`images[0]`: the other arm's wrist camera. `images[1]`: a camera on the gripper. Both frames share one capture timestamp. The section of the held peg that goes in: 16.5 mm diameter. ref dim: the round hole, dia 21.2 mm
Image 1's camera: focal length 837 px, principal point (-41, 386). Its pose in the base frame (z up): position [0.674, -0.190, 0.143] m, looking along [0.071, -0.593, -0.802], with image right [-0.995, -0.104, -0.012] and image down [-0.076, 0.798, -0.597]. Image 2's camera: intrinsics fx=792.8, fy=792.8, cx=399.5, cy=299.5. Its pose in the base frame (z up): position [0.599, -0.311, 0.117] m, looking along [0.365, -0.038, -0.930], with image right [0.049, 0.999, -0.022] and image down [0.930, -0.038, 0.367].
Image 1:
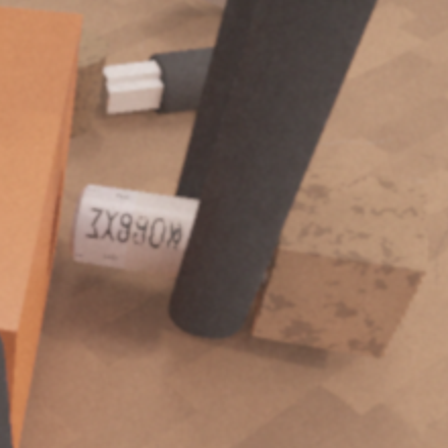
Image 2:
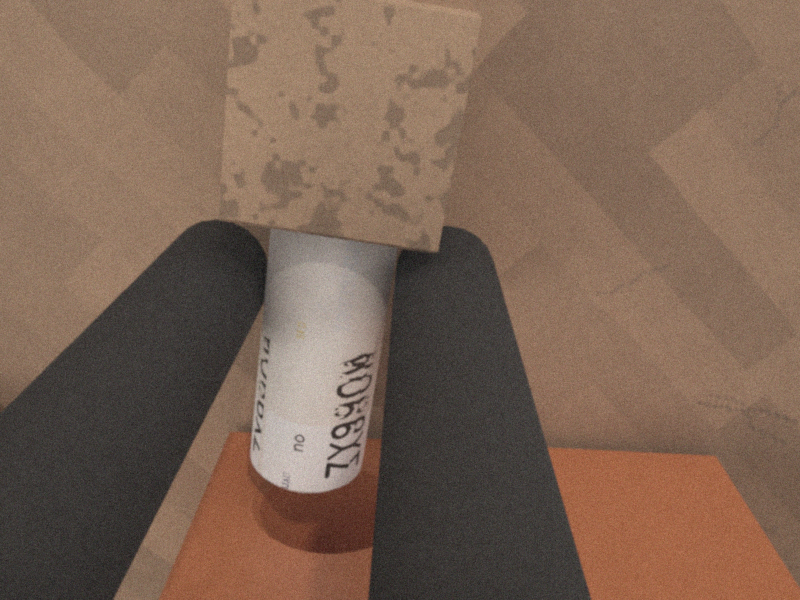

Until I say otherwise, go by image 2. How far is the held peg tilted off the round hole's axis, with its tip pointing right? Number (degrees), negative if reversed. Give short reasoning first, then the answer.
Tip at (305, 462)
50 mm back along its center line: (348, 132)
If it were straight, that would be at (306, 122)
The difference has a component of 41.9 px right
At about 8.1 px/mm, that's 41.9 / 8.1 = 5.2 mm
Its tail end leans asin(5.2 / 50) = 6° that way, so its tip points left
Final answer: -6
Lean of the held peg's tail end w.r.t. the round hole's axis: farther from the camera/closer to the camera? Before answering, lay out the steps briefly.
If it were straight, the held peg would be seen about 57° from end-on
It's seen about 53° from end-on
Its tail end leans 57 - 53 = 4° closer to the camera, so its tip points farther from the camera
Final answer: Closer
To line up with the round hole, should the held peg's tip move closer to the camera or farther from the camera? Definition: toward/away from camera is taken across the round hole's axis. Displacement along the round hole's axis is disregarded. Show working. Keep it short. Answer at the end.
Image 2: tip at (305, 462), round hole at (332, 500)
Image 1: tip at (76, 222), round hole at (55, 222)
Let g be the gap along the axis, d the offset away from image 2's camera, and s the offset to the right in image 2
s ≈ -3.9 mm
In image 2 it looks 5.6 mm out along the axis: 0.81 g + 0.59 d + 0.01 s = 5.6
In image 1 it looks 4.7 mm out along the axis: 1.0 g + 0.03 d - 0.03 s = 4.7
Solving: g = 4.5 mm, d = 3.4 mm
Final answer: Closer
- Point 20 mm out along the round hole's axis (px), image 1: (149, 234)
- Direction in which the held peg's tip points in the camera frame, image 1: [-0.95, -0.20, 0.24]
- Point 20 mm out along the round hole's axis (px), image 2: (334, 379)
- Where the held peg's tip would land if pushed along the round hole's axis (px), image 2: (305, 487)
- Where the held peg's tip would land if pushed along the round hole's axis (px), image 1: (56, 219)
